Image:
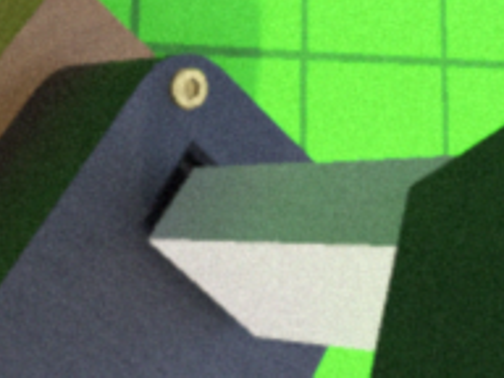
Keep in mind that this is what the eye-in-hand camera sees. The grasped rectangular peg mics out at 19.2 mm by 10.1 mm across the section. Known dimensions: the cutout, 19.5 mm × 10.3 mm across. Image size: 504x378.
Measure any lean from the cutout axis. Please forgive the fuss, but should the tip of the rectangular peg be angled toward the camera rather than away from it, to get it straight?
Yes
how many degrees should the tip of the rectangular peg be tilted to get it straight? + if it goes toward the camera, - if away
+3°
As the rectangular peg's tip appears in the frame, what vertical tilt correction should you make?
Tip tilted up
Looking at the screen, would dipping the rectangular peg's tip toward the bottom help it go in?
No
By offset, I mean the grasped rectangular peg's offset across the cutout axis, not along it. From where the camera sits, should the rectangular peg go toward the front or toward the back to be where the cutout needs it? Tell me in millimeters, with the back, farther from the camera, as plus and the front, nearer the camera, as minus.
+0.8 mm
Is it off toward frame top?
No
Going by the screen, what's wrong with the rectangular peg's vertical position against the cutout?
It's low
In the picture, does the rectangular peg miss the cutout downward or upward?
It misses downward in the picture.
